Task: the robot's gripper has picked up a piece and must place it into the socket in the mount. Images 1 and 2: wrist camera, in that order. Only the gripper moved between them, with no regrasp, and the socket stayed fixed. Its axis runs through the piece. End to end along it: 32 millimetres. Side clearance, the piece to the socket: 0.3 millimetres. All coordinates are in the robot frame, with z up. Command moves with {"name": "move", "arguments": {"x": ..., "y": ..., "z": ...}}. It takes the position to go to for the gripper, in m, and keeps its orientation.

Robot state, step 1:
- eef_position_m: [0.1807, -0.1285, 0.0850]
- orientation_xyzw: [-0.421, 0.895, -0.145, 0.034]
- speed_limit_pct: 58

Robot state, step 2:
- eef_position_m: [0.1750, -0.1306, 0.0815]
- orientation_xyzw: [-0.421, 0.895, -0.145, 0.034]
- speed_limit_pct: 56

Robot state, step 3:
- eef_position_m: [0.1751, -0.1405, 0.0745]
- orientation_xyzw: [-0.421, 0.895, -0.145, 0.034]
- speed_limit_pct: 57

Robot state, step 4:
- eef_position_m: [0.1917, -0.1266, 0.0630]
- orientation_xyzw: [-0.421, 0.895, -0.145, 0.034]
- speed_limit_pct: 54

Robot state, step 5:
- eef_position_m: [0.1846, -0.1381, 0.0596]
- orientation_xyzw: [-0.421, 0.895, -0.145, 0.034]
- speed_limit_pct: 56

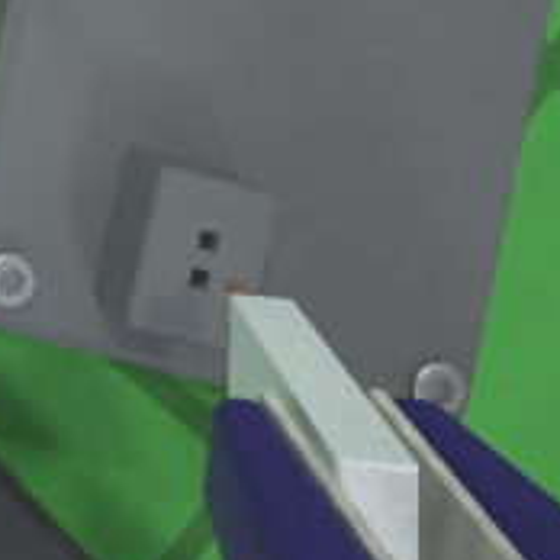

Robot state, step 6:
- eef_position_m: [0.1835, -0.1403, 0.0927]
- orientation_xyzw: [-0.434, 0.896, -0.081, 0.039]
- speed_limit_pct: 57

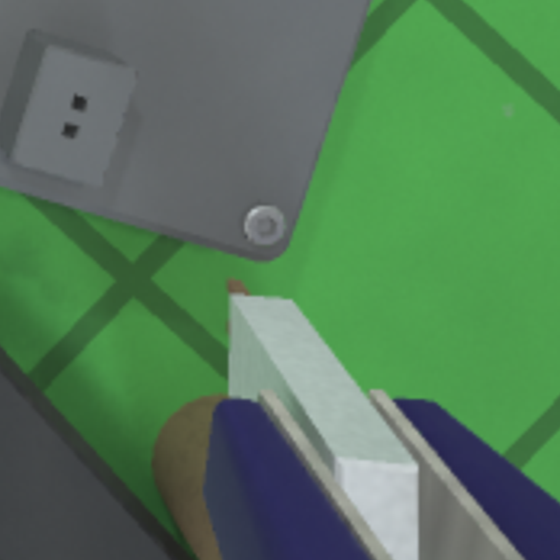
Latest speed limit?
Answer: 57%
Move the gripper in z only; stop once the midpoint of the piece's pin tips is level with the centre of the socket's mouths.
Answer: {"name": "move", "arguments": {"x": 0.1835, "y": -0.1403, "z": 0.0514}}
